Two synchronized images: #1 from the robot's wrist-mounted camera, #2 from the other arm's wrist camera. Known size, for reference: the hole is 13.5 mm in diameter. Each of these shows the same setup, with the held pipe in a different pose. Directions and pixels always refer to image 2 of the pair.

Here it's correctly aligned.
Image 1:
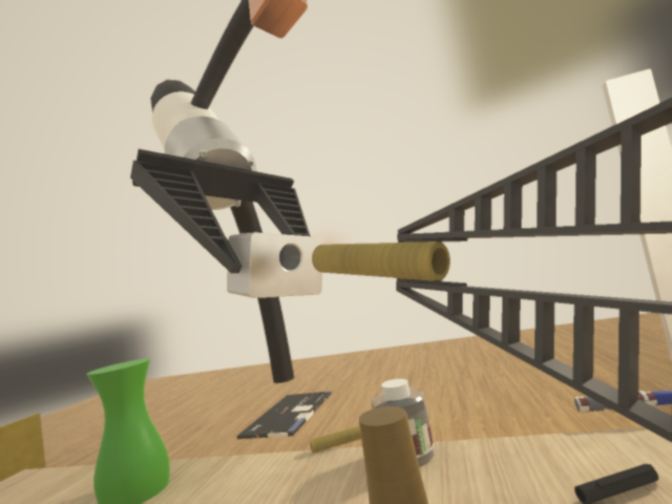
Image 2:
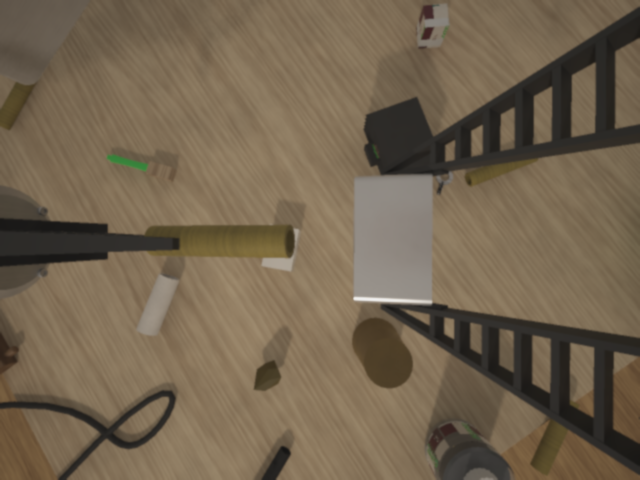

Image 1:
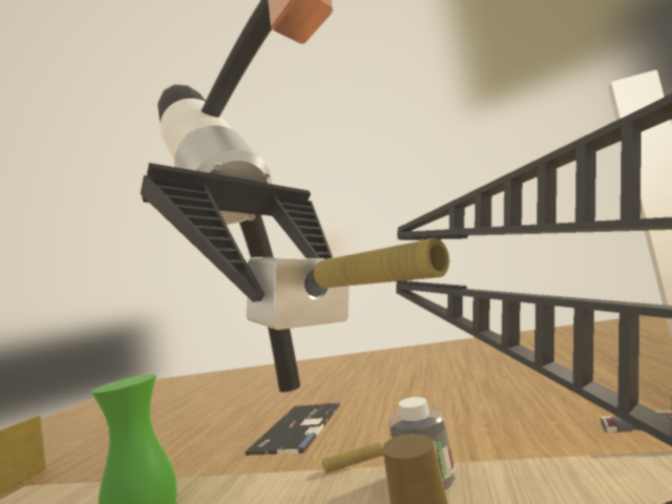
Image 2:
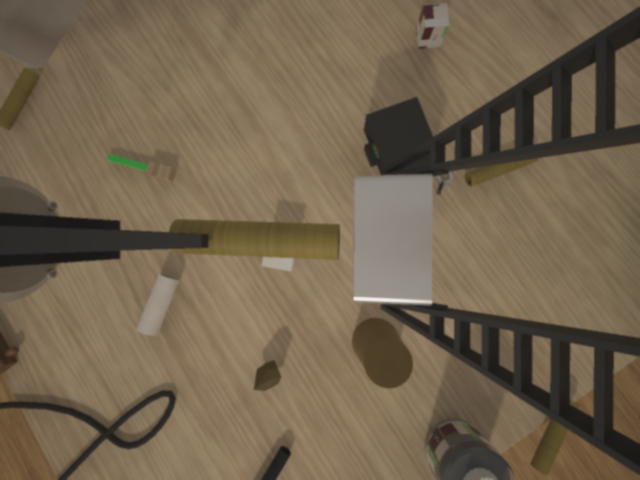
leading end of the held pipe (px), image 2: x=339, y=242
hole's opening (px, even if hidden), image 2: x=357, y=241

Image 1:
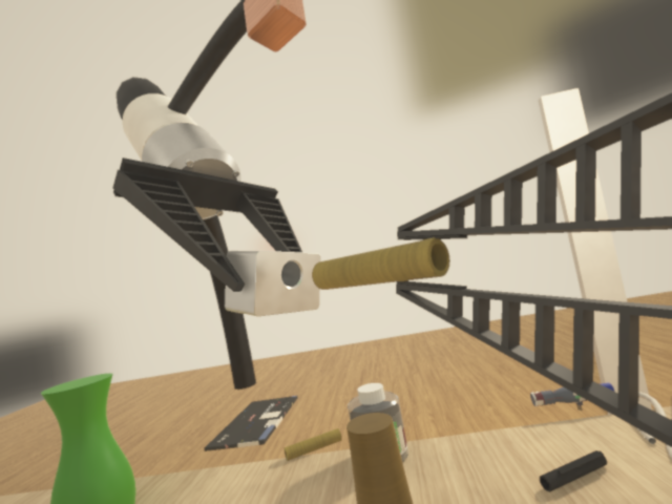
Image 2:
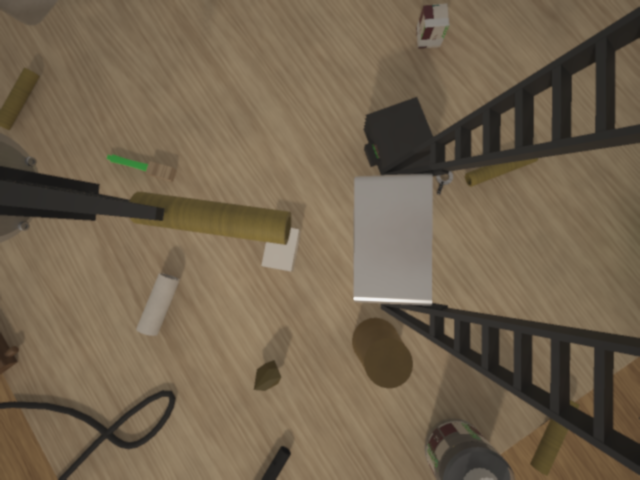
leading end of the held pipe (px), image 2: x=288, y=228
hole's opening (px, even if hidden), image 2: x=357, y=241

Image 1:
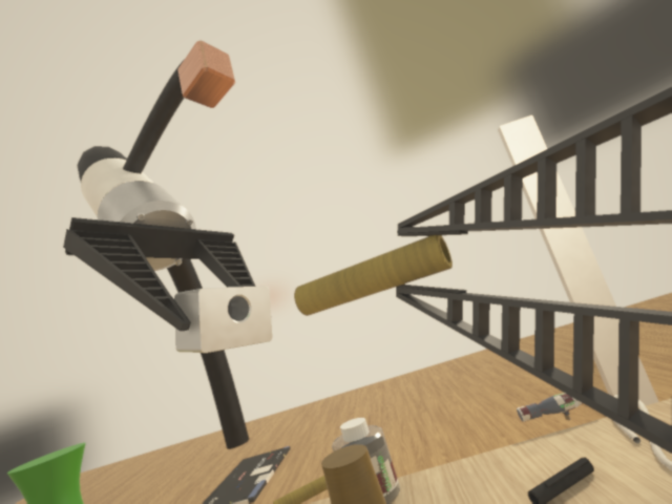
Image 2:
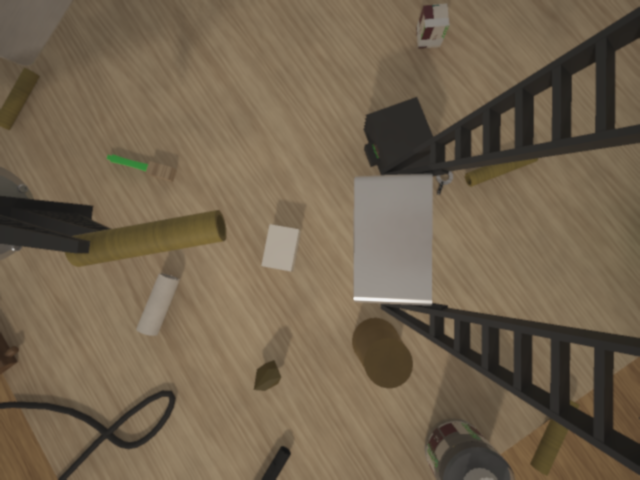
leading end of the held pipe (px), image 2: x=221, y=225
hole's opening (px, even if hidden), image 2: x=357, y=241

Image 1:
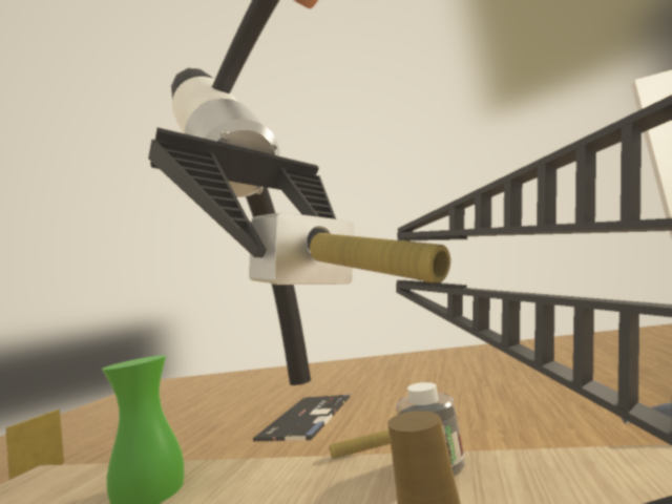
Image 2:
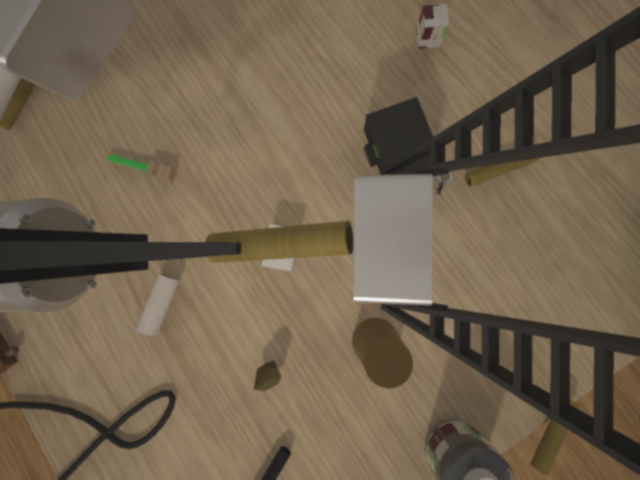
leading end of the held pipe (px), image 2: x=349, y=237
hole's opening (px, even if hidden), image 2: x=357, y=241

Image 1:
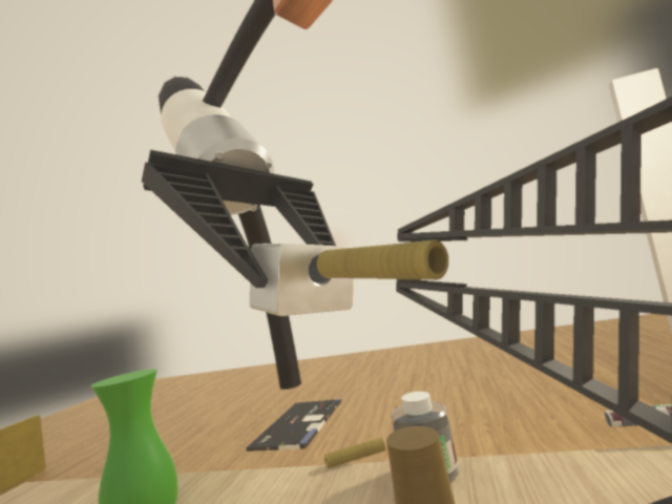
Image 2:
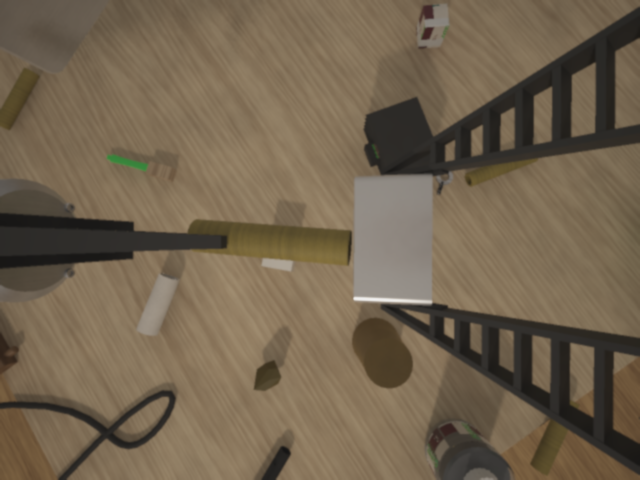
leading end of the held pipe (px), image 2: x=349, y=248
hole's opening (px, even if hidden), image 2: x=357, y=241
